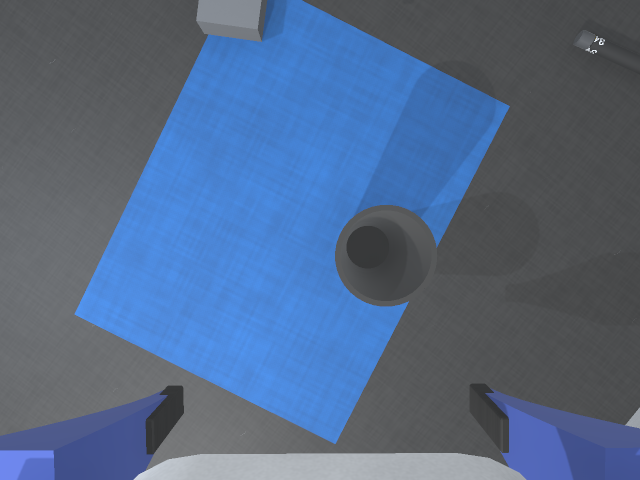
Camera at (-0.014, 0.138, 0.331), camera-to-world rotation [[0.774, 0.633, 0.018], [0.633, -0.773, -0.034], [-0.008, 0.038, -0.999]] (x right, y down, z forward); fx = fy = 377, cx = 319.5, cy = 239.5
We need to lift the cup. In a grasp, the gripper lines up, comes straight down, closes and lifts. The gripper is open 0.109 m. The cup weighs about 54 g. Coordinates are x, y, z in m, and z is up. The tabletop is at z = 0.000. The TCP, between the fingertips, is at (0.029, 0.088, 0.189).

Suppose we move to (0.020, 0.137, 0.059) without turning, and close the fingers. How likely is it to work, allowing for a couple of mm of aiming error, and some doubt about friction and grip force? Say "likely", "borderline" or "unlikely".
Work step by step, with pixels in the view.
Open fingertips: (282, 257) and (433, 256)
Their height above the table: 0.059 m
Way in: clear.
The fingers overlap it by 0.039 m from their tips.
Width at the pads: 0.061 m
Once gripped, the pads press on it head-on.
Weight: about 54 g
Center of mass: (374, 250), 0.004 m horizontally from the middle of where it's gripped
The pads can hold that.
Answer: likely
